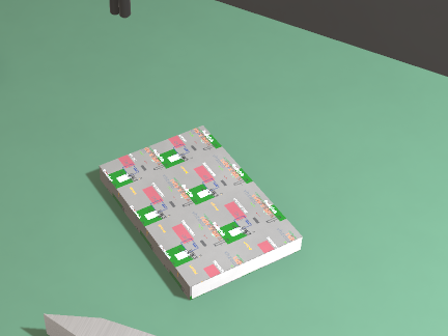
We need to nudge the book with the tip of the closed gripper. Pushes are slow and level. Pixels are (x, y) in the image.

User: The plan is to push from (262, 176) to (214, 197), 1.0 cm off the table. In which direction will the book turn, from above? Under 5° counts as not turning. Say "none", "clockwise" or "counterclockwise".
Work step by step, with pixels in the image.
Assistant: In the image, it goes mostly left.
The center of mass is at (196, 206).
The push's line passes through the center of mass.
Pushing left, through the center of mass, slides it with almost no turn.
Answer: none
